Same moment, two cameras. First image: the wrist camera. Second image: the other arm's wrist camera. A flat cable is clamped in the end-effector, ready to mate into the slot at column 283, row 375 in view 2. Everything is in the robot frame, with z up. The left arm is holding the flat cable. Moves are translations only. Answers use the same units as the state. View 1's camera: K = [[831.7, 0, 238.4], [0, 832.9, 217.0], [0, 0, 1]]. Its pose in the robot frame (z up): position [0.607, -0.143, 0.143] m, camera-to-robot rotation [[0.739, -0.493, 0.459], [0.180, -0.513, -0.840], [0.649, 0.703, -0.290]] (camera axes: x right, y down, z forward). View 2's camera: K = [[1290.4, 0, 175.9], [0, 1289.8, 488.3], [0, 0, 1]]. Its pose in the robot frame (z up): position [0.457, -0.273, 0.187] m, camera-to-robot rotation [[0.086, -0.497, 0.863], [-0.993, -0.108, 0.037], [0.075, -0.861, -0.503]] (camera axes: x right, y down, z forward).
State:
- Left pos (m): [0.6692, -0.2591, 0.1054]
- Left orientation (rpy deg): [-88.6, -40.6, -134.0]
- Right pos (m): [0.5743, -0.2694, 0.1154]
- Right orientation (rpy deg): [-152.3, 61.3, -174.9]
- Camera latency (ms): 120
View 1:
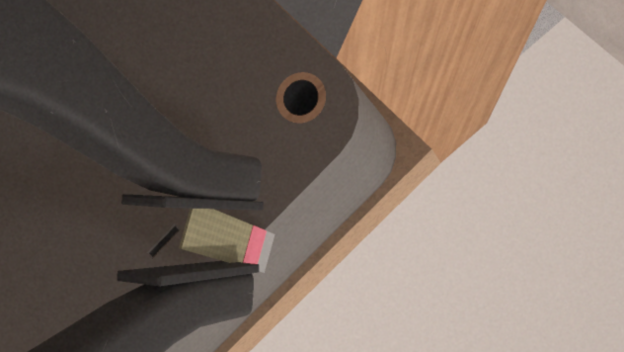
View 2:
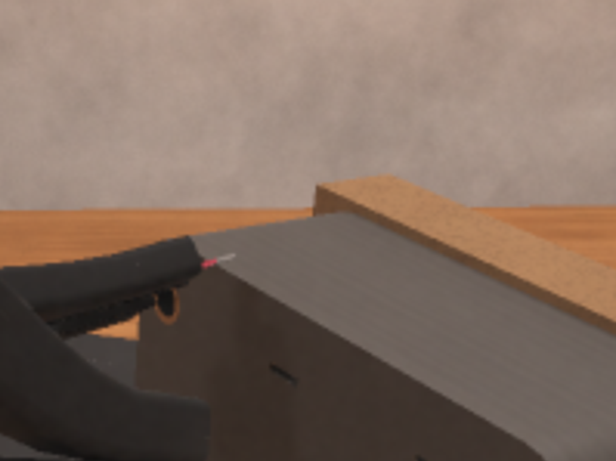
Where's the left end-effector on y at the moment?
-0.2591

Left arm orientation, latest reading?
[-88.6, -40.6, -134.0]
